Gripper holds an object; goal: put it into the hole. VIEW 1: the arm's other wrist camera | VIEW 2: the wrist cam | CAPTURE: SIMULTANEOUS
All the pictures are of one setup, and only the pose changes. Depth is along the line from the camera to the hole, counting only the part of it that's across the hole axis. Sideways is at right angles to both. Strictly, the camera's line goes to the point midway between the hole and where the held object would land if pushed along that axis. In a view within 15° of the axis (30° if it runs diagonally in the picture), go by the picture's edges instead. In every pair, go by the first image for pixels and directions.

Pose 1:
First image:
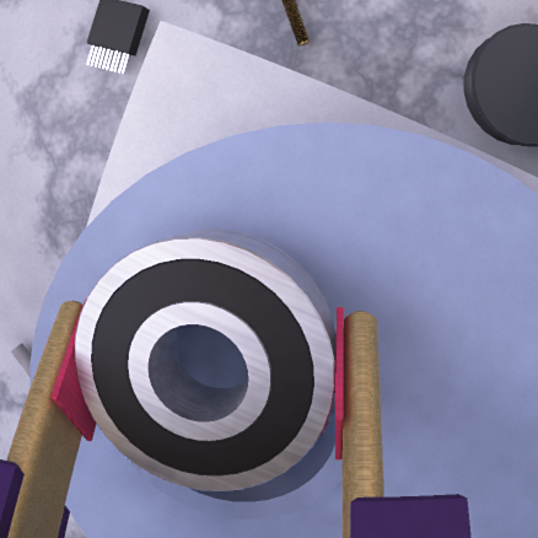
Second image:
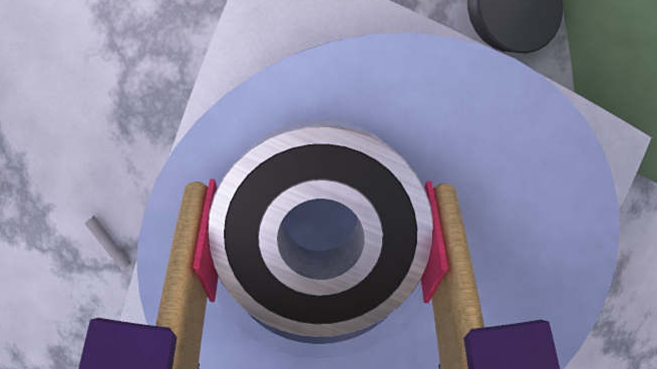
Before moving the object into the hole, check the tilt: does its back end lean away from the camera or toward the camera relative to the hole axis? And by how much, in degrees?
toward, 5°
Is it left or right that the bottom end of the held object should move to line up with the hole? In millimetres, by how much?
right, 7.9 mm
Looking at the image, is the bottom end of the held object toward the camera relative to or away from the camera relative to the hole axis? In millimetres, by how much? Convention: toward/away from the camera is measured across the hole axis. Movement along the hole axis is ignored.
toward, 16.4 mm
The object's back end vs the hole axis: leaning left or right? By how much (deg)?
left, 2°
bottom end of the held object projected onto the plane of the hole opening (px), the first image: (223, 338)

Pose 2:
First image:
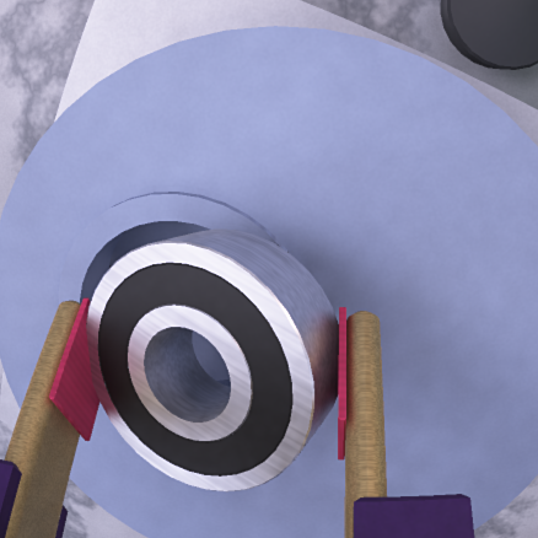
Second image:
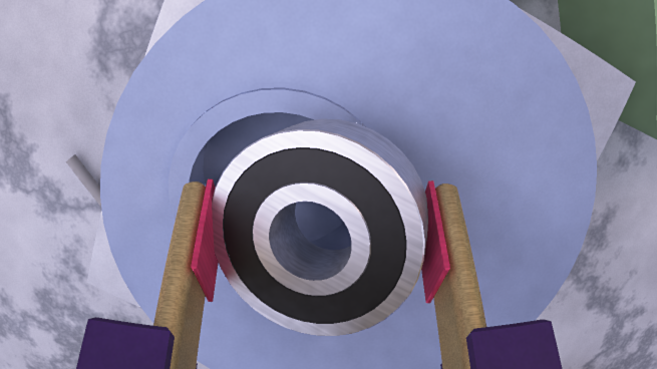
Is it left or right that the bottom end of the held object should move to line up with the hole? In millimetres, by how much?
left, 11.0 mm
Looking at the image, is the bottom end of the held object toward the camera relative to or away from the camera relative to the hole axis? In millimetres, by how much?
toward, 6.6 mm
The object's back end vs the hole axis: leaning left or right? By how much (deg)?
left, 19°
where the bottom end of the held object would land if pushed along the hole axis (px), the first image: (237, 327)

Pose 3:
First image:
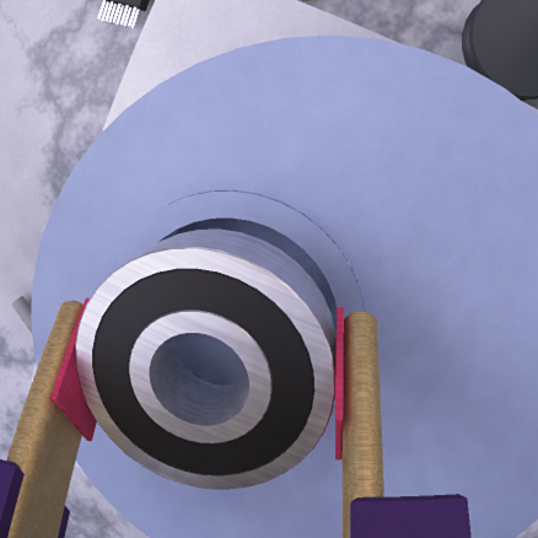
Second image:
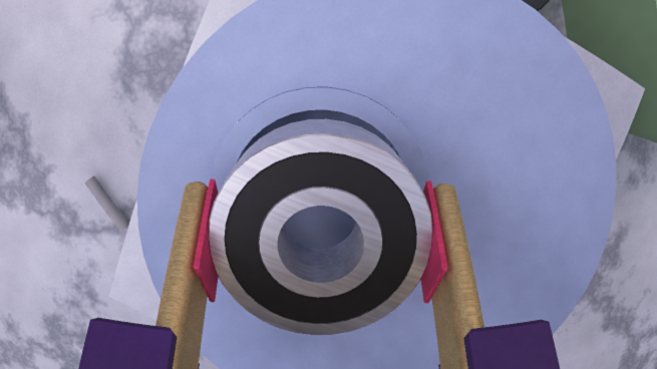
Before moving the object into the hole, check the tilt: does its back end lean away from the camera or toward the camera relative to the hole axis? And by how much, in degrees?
0°
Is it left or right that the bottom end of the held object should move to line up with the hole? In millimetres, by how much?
0.0 mm
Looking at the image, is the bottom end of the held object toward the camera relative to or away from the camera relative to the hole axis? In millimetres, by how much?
0.0 mm
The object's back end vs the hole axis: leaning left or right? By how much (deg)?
0°
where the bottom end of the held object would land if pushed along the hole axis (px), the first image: (229, 326)

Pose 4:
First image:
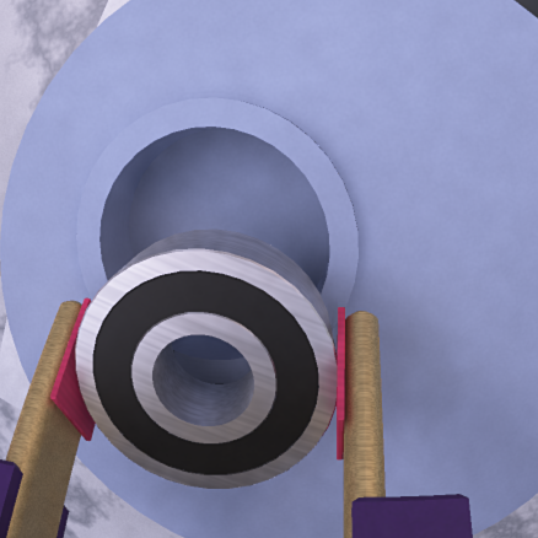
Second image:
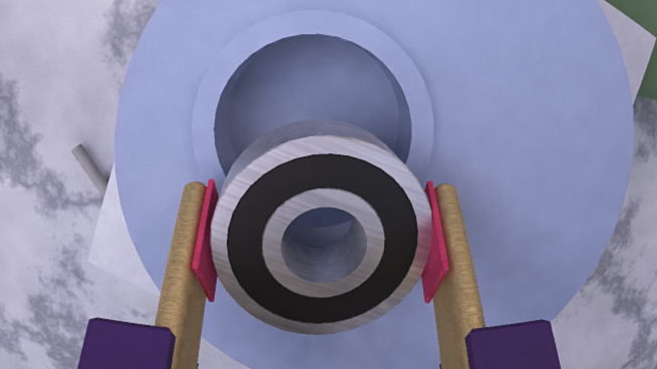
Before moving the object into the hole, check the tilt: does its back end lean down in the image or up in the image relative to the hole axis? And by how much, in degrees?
down, 1°
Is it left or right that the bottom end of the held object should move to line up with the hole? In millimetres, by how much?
left, 1.0 mm
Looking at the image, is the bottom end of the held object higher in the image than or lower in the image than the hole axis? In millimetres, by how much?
lower, 18.5 mm
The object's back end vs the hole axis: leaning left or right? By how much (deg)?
right, 5°
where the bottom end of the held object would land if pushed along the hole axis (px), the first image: (219, 337)

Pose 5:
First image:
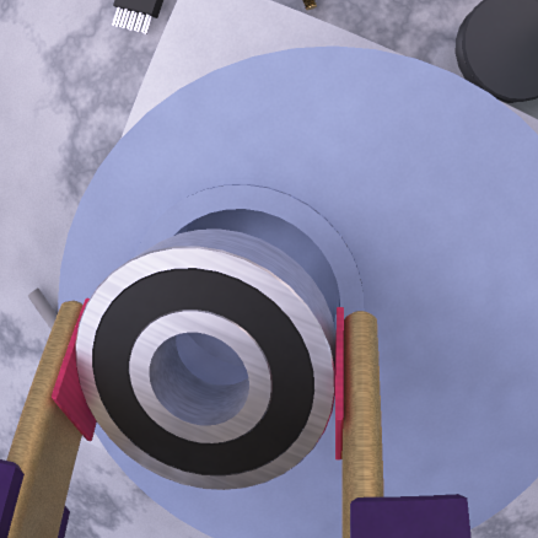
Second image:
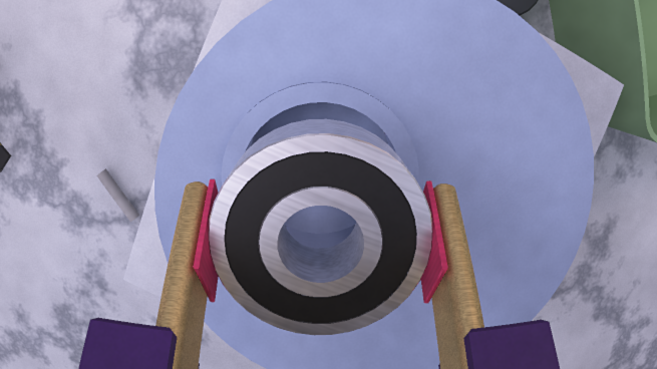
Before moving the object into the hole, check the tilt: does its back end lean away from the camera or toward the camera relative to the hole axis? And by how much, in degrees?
0°
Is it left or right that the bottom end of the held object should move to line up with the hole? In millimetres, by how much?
right, 0.3 mm
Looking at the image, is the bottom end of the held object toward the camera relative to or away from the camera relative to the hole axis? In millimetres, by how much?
away, 0.2 mm
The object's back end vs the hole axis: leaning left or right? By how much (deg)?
0°
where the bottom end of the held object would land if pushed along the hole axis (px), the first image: (240, 306)
